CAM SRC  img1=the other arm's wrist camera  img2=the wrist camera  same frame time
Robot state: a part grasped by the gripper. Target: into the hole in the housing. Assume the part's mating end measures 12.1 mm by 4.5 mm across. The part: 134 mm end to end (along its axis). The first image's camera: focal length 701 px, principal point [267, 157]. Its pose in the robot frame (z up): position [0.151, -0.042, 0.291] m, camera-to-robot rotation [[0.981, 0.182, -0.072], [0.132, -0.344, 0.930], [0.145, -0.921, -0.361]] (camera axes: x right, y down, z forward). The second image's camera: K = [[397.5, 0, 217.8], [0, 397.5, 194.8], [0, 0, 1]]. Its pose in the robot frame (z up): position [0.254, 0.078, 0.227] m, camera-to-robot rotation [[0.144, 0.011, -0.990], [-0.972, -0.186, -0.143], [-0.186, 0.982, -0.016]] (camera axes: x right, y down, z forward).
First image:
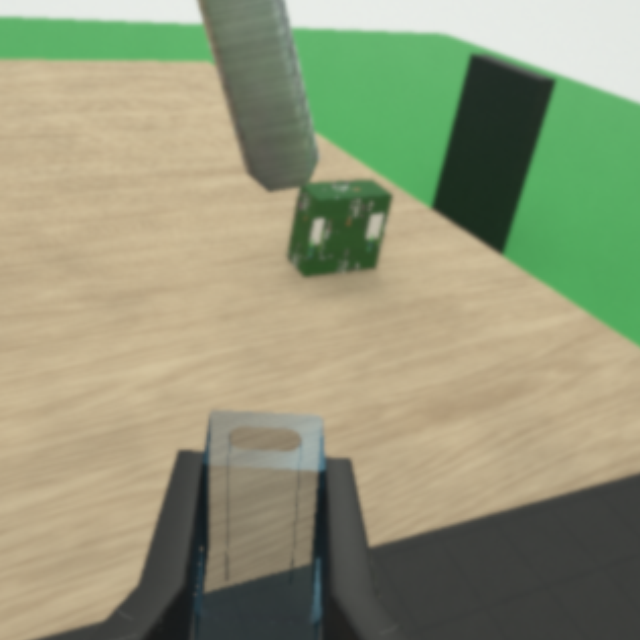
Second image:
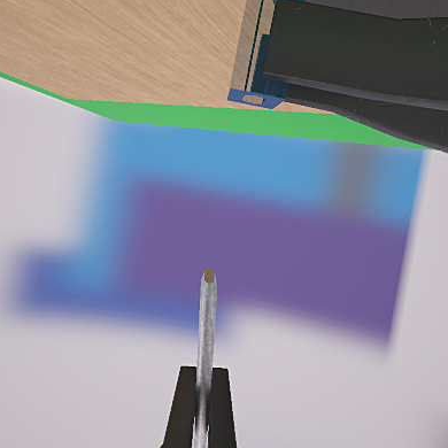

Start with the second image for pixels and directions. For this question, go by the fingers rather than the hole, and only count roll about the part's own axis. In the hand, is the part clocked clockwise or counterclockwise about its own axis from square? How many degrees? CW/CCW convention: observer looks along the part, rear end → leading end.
2° clockwise

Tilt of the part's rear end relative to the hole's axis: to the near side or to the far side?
far side

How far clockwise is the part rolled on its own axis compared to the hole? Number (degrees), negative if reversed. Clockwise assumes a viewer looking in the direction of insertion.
2

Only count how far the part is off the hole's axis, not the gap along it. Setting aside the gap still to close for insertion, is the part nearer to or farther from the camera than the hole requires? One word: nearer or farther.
nearer

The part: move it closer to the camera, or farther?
Farther

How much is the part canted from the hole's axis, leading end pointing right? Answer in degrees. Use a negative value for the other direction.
-7

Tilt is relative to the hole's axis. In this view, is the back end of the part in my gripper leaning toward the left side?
No
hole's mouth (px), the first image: [265, 438]
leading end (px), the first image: [287, 185]
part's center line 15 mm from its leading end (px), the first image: [266, 100]
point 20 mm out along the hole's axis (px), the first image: [269, 346]
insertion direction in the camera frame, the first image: [-0.04, 0.93, 0.36]
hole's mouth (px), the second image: [253, 99]
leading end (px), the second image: [209, 275]
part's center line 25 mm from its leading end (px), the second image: [205, 348]
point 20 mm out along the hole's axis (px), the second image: [239, 173]
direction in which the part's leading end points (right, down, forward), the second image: [0.06, -0.94, -0.35]
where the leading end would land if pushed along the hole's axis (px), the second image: [244, 96]
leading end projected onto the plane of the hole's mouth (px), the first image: [275, 428]
